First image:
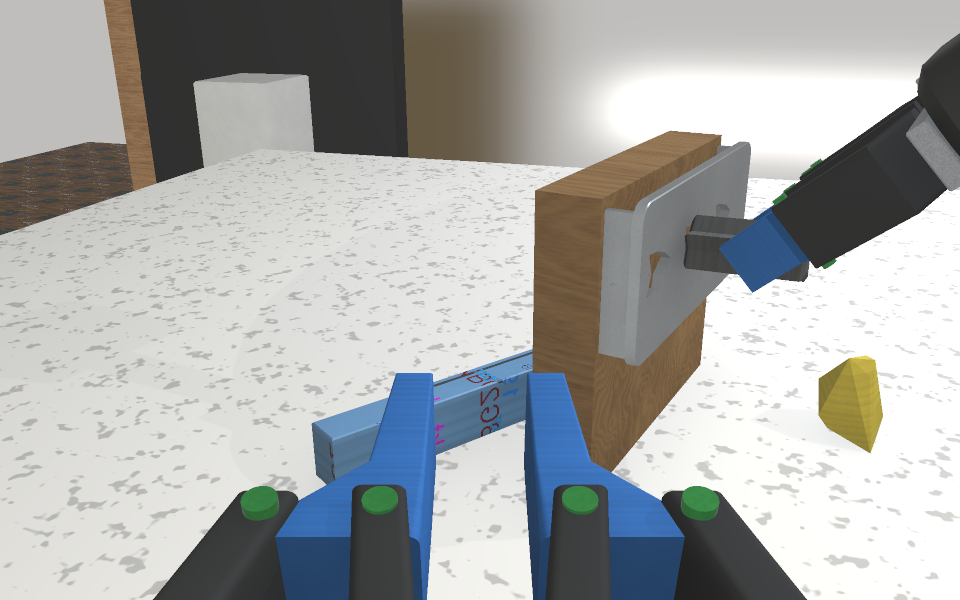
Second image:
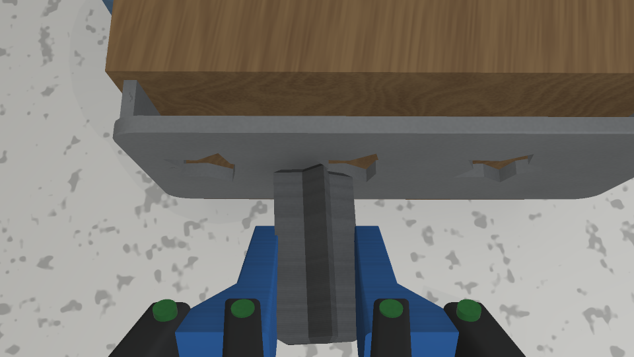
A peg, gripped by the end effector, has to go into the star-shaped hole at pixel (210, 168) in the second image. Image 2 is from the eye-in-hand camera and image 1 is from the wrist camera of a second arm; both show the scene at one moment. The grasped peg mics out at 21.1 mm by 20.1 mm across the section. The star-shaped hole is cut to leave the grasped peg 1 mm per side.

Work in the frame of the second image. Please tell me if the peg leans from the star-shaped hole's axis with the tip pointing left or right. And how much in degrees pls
2 deg left

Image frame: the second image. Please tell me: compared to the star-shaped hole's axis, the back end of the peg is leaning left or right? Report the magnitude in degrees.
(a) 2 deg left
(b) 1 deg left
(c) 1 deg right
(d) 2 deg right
d

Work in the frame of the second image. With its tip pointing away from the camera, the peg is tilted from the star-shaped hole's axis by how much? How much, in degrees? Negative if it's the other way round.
2

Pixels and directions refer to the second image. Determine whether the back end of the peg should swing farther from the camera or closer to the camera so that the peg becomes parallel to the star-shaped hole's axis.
Farther

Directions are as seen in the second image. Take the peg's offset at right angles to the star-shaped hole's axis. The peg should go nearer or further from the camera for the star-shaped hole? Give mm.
Further, 5 mm.
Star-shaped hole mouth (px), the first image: (658, 268)
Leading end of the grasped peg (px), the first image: (689, 244)
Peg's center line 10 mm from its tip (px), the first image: (716, 247)
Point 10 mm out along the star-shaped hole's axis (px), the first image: (686, 273)
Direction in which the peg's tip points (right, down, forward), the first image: [-0.88, -0.13, 0.46]
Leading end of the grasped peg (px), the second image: (309, 174)
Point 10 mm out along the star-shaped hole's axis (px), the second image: (208, 205)
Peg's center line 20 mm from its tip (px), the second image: (313, 251)
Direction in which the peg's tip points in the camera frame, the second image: [-0.05, -0.95, 0.31]
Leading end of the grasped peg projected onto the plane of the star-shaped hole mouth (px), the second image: (309, 166)
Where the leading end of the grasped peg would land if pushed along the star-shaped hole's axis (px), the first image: (683, 243)

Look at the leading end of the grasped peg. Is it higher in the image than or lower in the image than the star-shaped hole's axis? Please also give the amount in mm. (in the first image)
10 mm higher

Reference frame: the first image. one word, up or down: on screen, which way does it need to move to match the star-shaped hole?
down
